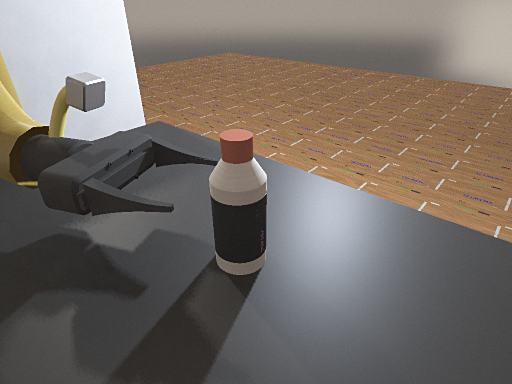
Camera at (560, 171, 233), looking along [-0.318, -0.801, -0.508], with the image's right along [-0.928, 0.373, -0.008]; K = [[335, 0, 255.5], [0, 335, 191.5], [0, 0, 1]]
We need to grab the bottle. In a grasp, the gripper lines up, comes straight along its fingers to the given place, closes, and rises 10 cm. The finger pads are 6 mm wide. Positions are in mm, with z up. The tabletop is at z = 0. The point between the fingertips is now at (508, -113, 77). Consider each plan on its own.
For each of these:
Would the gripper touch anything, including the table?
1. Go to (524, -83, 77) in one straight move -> No
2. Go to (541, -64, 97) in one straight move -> No
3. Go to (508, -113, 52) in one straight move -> No
